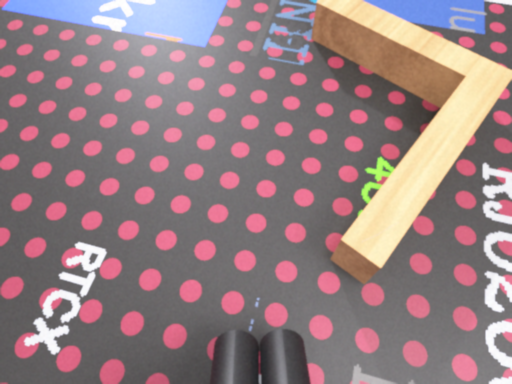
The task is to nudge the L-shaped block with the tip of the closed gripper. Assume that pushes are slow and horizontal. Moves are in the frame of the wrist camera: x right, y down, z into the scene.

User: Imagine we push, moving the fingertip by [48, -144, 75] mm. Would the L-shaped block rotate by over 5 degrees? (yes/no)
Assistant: yes
